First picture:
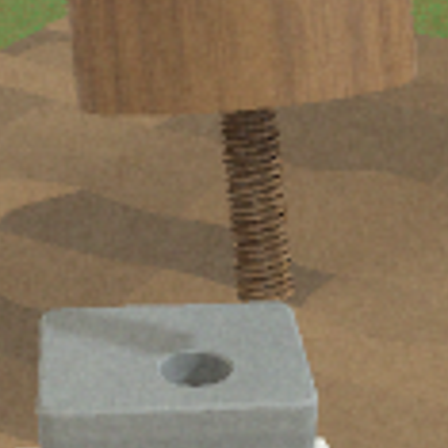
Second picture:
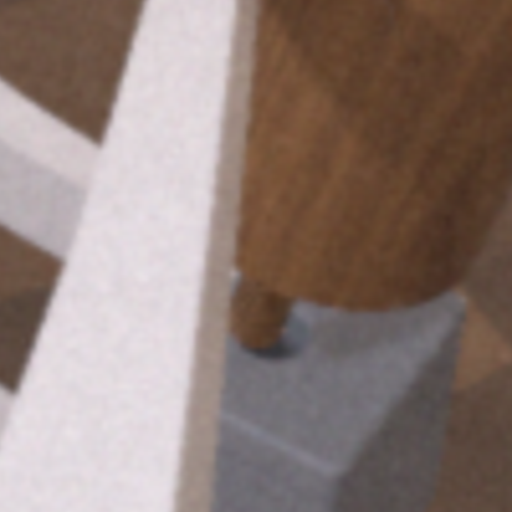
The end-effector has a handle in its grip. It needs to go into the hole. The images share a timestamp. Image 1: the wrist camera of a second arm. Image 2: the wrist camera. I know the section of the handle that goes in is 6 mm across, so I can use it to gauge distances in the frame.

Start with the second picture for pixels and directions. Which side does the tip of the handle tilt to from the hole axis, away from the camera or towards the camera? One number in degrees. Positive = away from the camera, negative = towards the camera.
2

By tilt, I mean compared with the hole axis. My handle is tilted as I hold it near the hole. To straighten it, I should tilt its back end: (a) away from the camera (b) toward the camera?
a

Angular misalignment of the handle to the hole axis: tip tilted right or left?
Left

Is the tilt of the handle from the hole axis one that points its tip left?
Yes

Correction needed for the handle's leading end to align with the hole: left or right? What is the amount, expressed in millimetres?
Right, 2.2 mm

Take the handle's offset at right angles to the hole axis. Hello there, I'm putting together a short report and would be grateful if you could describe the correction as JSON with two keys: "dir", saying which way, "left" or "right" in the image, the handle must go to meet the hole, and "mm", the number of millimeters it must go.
{"dir": "right", "mm": 2.2}

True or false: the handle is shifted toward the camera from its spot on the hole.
True

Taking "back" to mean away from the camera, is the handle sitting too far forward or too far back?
too far forward

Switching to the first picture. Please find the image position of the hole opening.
(195, 367)

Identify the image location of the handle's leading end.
(265, 295)

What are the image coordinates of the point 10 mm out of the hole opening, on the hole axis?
(195, 279)

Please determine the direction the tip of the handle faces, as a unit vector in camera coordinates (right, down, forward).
[0.10, 0.95, 0.29]

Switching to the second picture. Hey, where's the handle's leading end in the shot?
(252, 325)

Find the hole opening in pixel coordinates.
(274, 331)

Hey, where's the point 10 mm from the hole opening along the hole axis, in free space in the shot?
(283, 255)

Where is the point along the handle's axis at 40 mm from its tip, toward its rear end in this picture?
(395, 13)

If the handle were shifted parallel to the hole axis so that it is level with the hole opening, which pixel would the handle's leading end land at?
(246, 381)

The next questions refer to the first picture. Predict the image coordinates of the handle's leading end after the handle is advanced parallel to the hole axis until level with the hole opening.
(263, 359)

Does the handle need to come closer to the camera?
Yes.
